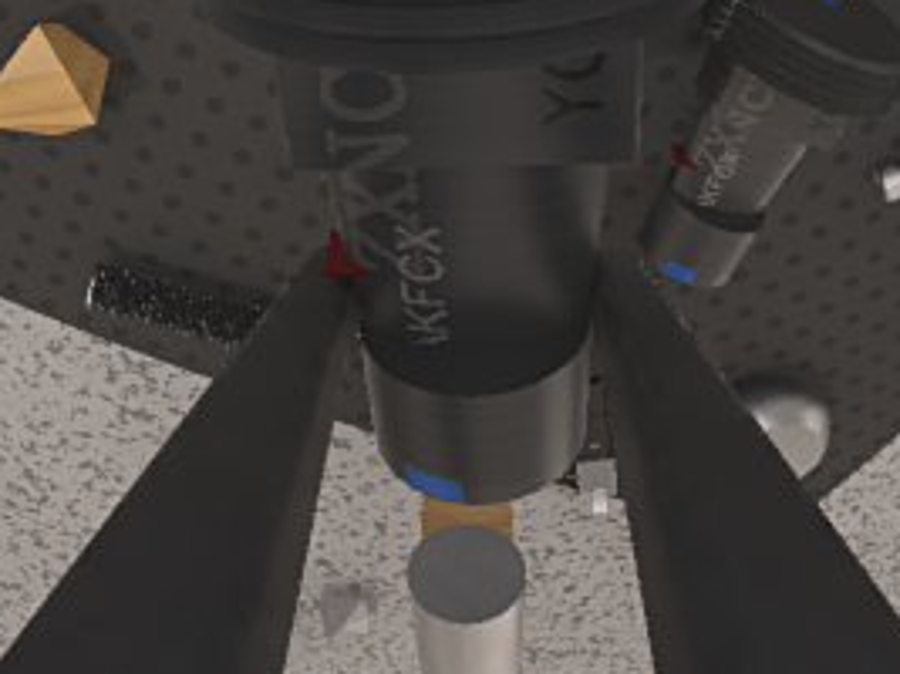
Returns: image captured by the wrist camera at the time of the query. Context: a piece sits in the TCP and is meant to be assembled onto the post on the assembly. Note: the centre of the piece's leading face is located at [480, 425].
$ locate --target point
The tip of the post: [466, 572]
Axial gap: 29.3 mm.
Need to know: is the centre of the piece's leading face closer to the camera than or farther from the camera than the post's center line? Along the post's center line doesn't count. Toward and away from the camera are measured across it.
Farther
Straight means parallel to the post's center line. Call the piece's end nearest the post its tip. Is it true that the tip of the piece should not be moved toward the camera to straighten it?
Yes
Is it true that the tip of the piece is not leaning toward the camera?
No
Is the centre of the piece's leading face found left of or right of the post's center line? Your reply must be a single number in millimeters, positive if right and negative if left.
2.0
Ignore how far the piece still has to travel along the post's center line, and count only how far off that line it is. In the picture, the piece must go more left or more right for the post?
More left
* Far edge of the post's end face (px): [465, 523]
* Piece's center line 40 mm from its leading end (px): [462, 82]
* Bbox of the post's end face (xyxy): [406, 523, 526, 624]
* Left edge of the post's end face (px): [406, 573]
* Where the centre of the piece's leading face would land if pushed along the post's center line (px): [482, 562]
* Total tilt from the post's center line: 6 degrees
